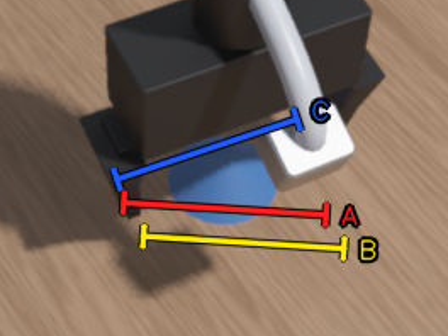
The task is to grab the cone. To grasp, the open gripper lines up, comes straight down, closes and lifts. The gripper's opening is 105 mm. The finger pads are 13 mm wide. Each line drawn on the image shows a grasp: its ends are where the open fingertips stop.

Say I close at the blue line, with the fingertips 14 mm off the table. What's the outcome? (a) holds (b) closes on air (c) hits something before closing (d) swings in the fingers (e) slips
e
